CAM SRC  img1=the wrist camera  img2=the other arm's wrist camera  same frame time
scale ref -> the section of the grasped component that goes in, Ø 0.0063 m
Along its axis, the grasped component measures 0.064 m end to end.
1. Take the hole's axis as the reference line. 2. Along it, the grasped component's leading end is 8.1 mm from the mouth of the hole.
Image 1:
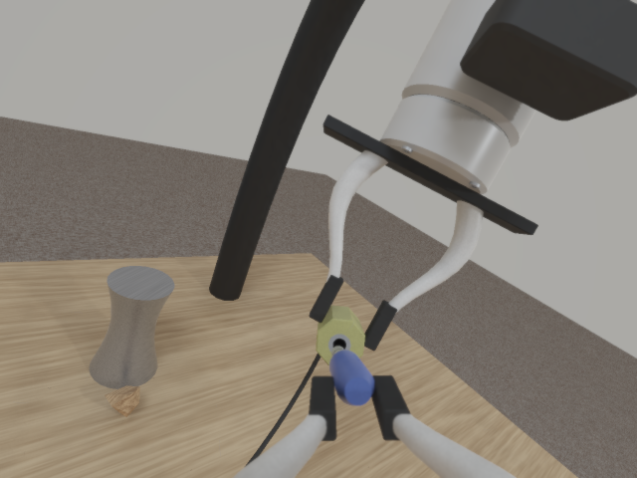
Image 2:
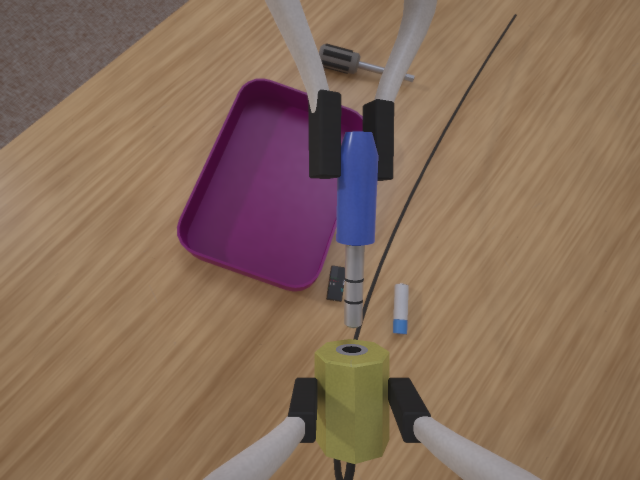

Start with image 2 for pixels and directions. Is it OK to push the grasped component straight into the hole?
No. Tilt the grasped component's tail end 9.2° away from the viewer, pivoting on its leading end. Move the grasped component 1.4 mm toward the viewer. Then guide it straight in.
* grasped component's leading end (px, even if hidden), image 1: (337, 352)
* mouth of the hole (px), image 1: (339, 345)
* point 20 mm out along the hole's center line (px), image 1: (341, 359)
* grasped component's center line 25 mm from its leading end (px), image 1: (343, 363)
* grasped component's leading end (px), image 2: (352, 325)
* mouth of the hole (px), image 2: (351, 349)
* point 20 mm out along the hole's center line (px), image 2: (351, 292)
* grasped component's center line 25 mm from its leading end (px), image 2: (354, 255)
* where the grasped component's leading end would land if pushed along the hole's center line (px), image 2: (352, 348)
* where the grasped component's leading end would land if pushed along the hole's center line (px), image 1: (337, 346)
